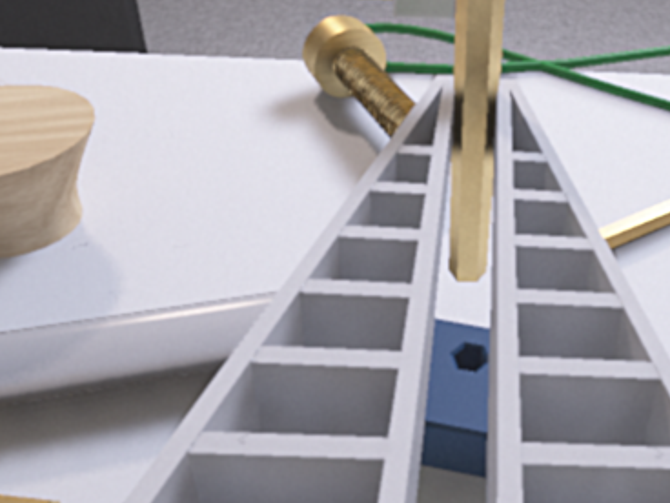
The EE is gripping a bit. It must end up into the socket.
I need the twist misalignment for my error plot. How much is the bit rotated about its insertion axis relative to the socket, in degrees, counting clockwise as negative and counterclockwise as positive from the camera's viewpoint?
10°
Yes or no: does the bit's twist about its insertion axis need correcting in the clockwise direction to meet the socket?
Yes
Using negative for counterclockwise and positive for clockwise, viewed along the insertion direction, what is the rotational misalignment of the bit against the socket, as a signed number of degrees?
-10°
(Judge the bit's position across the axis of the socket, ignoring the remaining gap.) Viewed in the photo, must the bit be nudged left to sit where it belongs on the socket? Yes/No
No
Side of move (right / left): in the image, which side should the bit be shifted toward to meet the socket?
Right
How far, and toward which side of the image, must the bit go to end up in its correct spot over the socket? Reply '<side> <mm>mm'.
right 1.9mm
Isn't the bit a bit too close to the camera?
Yes
